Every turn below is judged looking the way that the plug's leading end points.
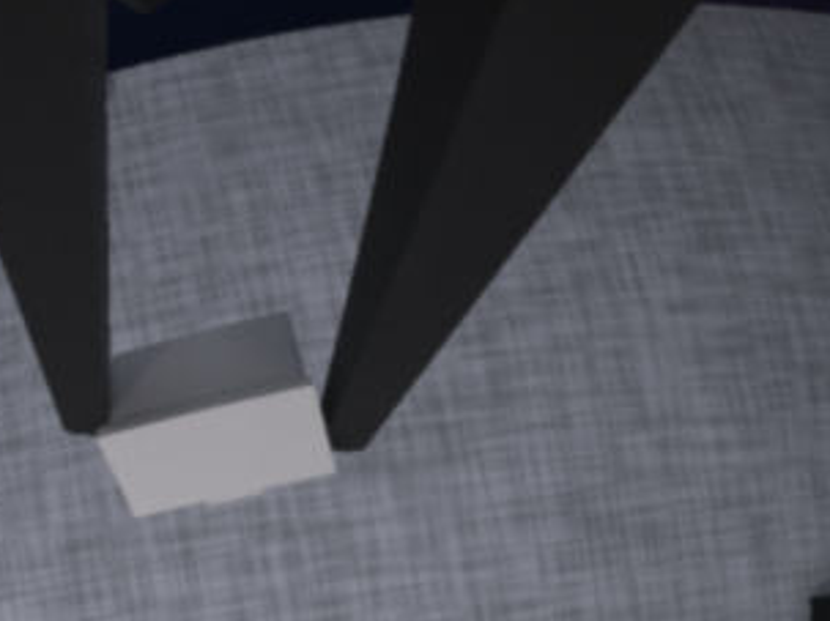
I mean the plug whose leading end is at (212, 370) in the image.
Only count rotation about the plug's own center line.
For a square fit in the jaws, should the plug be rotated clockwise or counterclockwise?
Clockwise
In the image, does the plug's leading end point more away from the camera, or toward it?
Away
